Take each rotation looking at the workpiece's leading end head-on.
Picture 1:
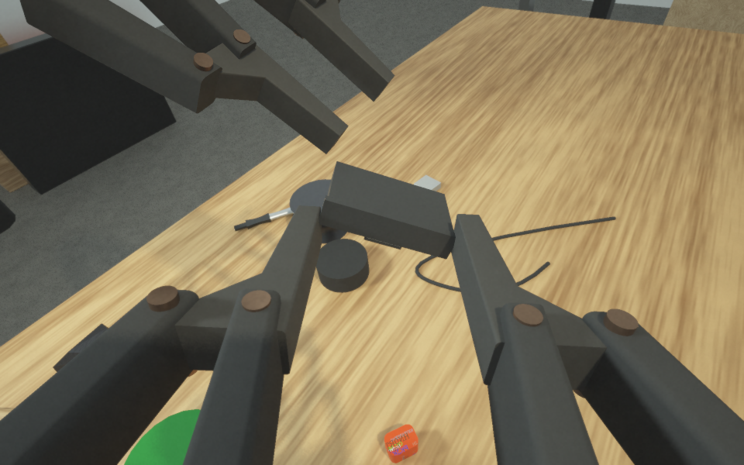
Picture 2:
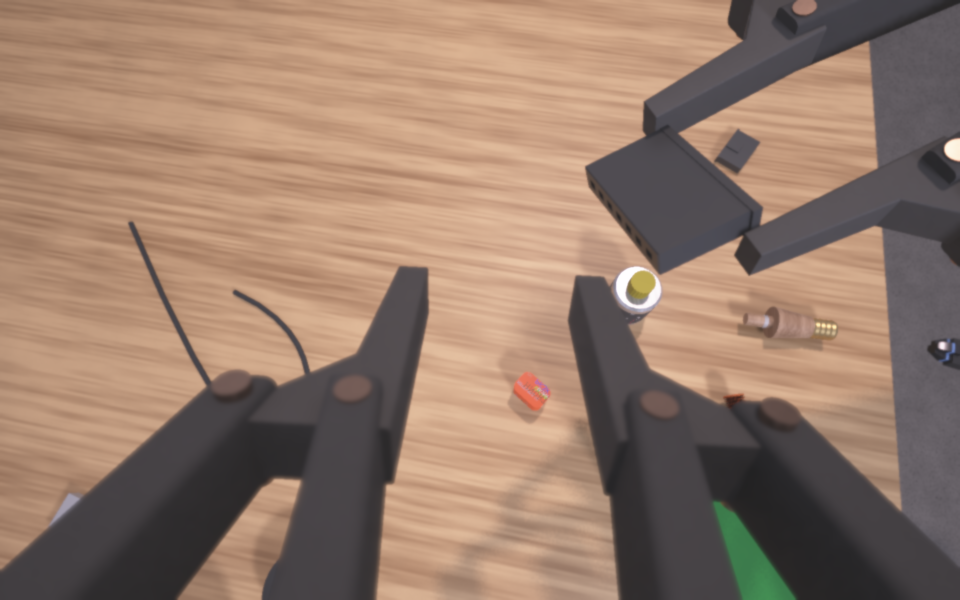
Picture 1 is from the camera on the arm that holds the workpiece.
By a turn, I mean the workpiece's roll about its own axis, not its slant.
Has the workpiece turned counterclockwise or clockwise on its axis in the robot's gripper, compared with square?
counterclockwise
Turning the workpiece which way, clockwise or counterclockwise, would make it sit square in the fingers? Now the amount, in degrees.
16° clockwise
